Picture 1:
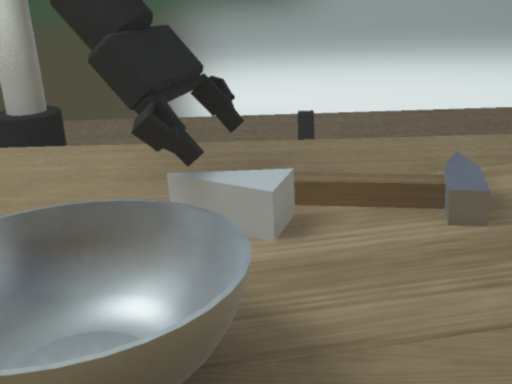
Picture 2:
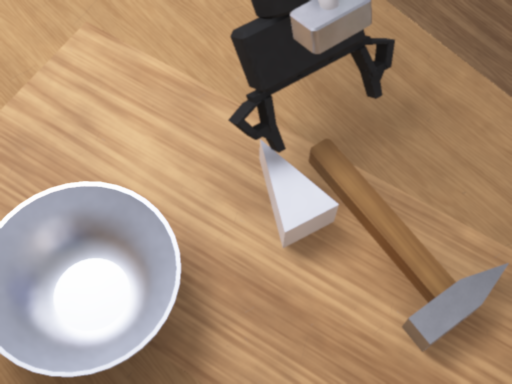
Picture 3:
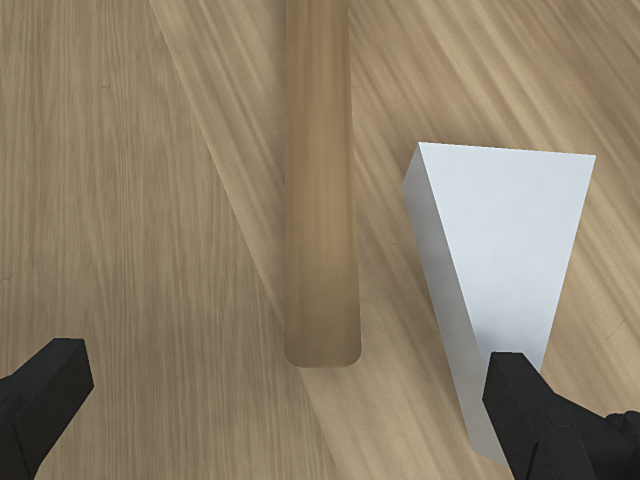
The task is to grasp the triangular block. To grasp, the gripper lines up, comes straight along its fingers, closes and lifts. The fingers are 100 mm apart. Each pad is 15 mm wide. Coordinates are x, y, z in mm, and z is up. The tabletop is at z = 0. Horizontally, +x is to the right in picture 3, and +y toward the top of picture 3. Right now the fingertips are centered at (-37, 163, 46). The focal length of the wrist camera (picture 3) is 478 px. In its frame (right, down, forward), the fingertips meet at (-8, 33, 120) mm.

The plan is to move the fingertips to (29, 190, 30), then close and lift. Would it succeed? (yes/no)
yes
